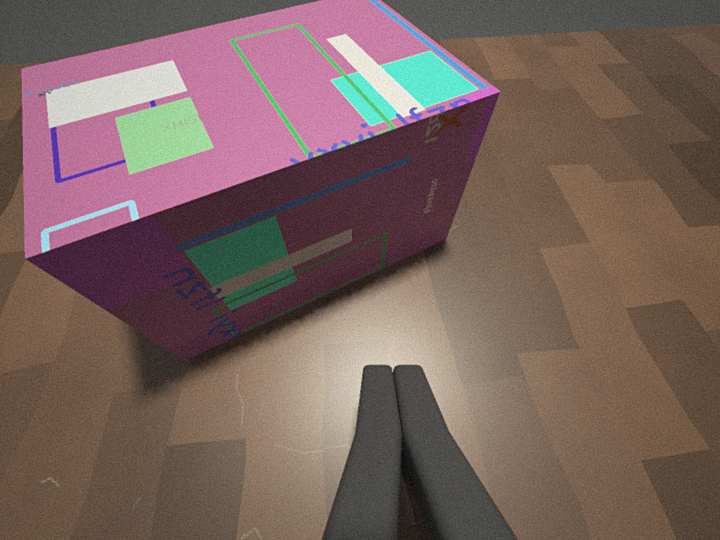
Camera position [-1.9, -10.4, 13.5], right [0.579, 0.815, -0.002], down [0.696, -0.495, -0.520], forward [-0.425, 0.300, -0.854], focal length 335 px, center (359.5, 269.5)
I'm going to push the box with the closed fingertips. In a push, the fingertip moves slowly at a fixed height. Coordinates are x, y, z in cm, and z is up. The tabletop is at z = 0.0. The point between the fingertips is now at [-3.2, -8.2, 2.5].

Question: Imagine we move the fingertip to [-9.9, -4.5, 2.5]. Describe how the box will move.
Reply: It slides, and turns counterclockwise by about 15° (seen from above).

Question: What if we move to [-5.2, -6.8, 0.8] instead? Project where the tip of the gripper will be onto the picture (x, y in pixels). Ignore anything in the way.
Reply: [386, 332]

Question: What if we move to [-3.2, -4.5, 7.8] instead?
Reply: [550, 226]
